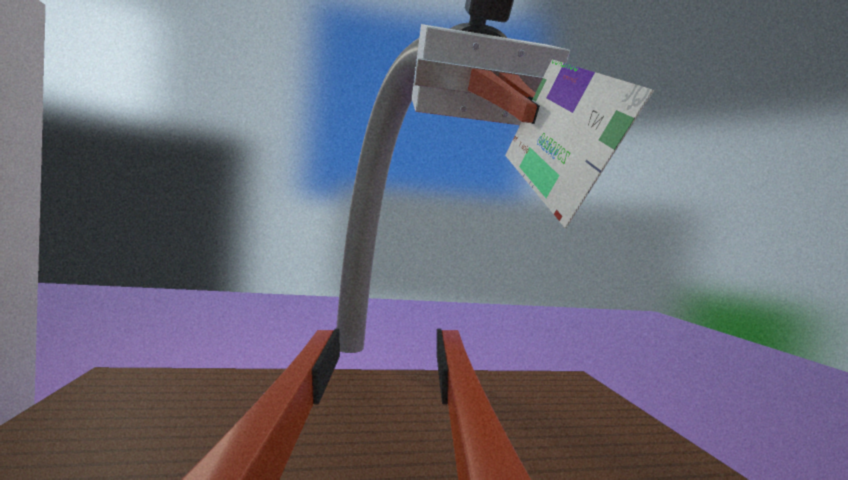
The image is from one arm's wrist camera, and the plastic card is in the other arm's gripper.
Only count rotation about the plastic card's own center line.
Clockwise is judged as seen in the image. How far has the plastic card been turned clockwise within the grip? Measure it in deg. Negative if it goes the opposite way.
11
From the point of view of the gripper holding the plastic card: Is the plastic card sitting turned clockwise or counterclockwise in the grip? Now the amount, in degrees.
counterclockwise, 11 deg
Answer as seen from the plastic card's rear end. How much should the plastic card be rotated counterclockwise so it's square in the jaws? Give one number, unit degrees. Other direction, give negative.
-11
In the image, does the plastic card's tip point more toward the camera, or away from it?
toward
